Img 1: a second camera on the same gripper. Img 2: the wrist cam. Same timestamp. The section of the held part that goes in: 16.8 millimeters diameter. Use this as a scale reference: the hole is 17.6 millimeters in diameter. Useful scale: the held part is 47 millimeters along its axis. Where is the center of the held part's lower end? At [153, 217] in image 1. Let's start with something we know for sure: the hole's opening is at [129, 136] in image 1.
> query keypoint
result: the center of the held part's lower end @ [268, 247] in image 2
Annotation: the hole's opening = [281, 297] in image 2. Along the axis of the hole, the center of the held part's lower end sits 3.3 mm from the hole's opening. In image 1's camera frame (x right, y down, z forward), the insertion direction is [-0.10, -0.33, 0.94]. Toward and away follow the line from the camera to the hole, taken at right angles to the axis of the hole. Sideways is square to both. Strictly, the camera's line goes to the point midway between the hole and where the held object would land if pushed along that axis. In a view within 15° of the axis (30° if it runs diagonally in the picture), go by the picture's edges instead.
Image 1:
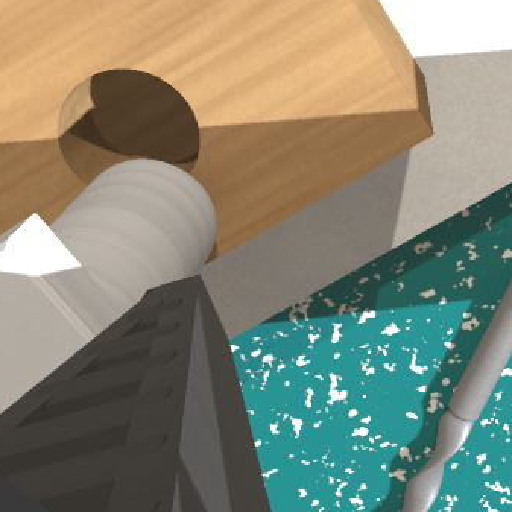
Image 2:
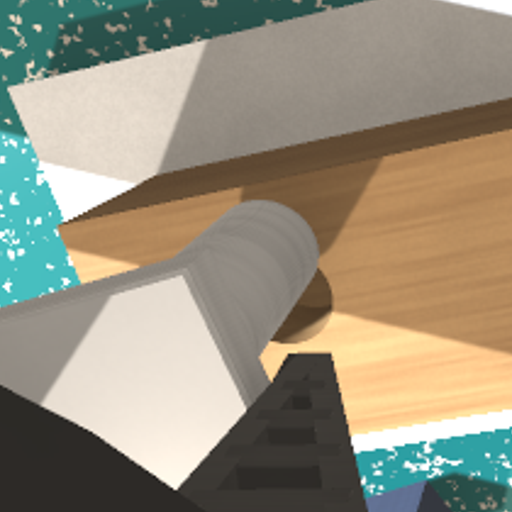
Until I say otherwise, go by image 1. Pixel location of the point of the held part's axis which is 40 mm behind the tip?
[27, 387]
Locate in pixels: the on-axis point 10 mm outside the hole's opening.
[108, 161]
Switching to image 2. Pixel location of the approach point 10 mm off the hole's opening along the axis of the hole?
[257, 323]
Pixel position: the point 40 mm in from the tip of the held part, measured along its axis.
[156, 374]
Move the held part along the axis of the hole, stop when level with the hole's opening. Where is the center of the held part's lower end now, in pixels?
[276, 240]
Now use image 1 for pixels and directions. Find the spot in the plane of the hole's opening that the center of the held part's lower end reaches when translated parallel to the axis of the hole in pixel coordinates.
[158, 207]
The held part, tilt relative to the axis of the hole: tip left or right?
right
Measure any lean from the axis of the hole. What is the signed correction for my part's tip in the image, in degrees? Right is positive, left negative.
-4°
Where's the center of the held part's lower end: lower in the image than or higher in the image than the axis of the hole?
lower
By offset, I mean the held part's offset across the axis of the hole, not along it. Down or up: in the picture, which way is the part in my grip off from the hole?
down
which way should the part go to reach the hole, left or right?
left
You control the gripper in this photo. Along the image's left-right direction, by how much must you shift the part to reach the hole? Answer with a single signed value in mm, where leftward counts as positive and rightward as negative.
+2.6 mm
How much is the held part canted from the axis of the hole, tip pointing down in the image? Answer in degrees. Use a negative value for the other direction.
-1
